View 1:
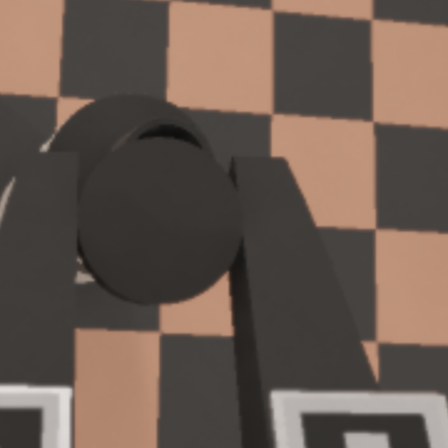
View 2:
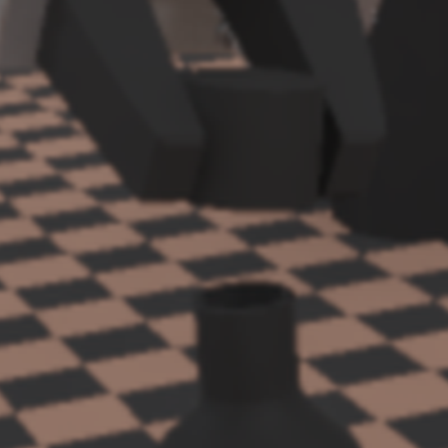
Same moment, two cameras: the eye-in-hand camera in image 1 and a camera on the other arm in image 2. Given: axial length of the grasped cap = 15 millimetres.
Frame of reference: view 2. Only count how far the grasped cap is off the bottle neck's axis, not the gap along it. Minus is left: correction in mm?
-1 mm

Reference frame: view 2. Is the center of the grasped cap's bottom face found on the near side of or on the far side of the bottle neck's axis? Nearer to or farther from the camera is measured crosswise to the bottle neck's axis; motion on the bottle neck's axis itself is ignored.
Far side

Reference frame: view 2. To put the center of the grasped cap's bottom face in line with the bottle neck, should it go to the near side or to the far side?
Near side

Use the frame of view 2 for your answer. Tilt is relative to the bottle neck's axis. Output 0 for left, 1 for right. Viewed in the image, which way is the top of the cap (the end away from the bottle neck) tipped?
1

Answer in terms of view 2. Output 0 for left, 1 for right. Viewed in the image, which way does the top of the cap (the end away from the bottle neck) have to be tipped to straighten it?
0
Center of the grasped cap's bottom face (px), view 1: [148, 229]
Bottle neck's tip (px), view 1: [168, 162]
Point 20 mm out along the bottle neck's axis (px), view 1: [208, 141]
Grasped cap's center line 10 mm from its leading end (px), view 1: [155, 223]
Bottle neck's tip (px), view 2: [243, 295]
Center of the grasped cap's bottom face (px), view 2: [245, 197]
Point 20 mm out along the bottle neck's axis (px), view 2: [233, 138]
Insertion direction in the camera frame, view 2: [0.07, 0.93, 0.37]
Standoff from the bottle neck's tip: 10 mm
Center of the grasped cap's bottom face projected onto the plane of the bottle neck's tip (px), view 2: [250, 269]
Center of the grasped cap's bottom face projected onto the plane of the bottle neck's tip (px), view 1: [132, 233]
